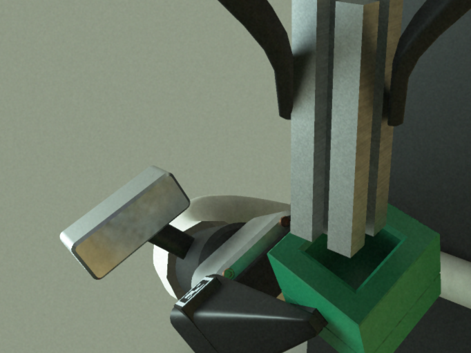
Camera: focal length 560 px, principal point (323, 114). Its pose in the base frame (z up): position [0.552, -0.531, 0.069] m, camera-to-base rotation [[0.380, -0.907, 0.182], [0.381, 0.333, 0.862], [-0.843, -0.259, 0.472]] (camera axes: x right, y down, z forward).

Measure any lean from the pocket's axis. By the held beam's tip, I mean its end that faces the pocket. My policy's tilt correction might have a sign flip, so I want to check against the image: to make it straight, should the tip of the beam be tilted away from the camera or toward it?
The tip should be tilted away from the camera.
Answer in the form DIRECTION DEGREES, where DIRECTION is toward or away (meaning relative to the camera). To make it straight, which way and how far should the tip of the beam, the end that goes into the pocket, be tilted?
away 21
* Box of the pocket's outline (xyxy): [303, 204, 401, 287]
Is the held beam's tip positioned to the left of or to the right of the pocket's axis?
Left
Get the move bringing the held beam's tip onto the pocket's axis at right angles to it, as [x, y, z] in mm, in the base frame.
[1.4, 0.8, -2.4]
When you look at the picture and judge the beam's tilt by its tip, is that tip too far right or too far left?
The tip is too far left.
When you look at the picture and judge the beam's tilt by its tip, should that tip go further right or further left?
The tip should go further right.
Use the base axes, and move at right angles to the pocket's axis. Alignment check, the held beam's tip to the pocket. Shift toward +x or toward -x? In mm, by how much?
1.4 mm +x
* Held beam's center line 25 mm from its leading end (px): (342, 150)
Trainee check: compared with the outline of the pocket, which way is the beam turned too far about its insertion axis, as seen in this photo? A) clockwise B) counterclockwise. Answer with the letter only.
B
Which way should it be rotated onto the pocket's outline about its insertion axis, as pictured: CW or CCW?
CW
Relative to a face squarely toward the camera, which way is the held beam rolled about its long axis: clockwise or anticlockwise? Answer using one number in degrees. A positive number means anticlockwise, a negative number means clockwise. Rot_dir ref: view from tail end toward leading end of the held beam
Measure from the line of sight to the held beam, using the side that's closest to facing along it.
-31
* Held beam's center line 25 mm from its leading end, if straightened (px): (326, 172)
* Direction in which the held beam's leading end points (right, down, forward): [-0.03, 0.93, 0.36]
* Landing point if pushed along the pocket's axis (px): (342, 244)
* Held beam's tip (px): (339, 229)
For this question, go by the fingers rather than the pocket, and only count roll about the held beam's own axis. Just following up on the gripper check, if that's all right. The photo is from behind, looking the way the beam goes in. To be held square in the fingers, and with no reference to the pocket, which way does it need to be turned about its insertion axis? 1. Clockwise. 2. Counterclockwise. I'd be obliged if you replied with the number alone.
2
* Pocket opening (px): (352, 243)
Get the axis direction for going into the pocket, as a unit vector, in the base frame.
[-0.48, 0.88, 0.00]
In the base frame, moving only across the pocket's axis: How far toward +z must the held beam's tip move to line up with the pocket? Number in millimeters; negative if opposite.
-2.4
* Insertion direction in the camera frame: [0.15, 0.72, 0.67]
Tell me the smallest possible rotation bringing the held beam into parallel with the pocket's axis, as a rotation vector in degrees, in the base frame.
[3, 2, -24]
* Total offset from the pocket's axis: 2.9 mm
